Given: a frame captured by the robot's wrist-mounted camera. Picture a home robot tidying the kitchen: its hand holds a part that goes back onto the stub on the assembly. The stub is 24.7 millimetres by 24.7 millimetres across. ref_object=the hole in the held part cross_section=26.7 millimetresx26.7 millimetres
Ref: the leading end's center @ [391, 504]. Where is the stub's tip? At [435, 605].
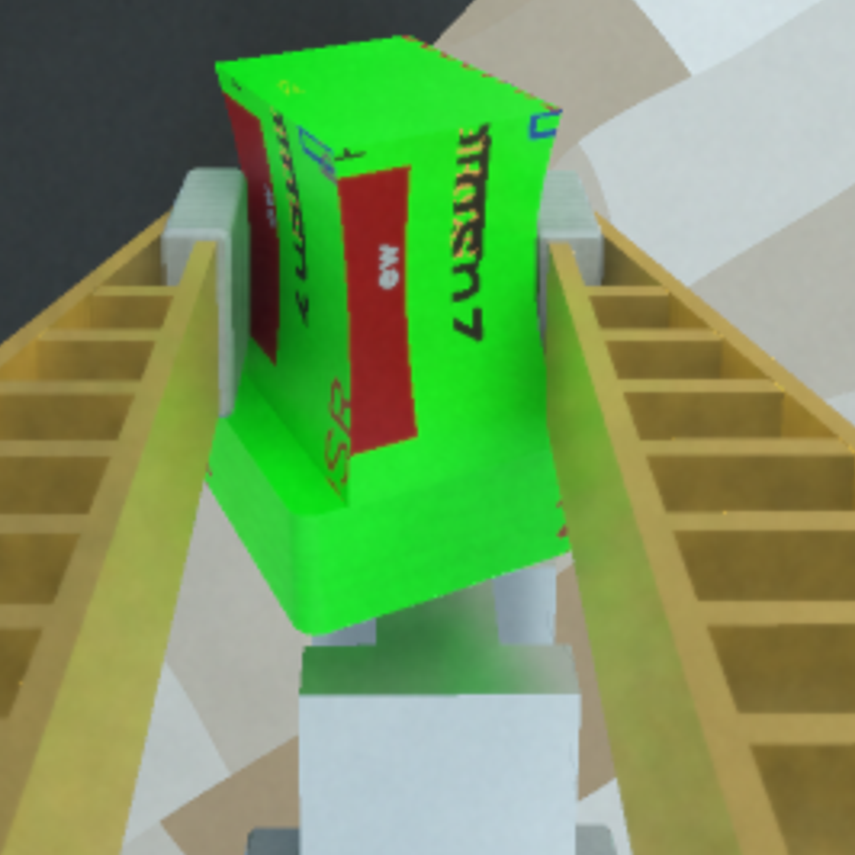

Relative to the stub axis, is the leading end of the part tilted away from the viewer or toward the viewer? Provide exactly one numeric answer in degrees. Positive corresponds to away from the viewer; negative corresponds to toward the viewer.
0

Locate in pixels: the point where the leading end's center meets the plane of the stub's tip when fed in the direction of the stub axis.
[391, 606]

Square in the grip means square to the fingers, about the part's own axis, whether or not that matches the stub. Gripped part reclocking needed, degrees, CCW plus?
-25°

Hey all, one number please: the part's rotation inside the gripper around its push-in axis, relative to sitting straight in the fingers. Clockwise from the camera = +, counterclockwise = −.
-25°

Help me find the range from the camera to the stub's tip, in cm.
14.9 cm

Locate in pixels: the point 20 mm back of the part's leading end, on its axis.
[384, 307]

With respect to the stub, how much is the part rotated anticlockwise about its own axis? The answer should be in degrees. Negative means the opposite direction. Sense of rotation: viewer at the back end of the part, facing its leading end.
25

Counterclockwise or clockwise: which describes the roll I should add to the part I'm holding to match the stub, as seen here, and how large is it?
Clockwise, 25°.

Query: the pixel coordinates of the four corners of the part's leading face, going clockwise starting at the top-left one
[197, 470], [458, 399], [607, 542], [302, 644]

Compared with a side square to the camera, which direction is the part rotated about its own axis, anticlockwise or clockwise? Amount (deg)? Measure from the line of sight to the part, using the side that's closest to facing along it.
23 degrees anticlockwise

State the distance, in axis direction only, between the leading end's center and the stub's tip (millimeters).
10.8

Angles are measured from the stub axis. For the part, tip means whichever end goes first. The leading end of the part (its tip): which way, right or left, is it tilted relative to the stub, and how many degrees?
Right, 2°
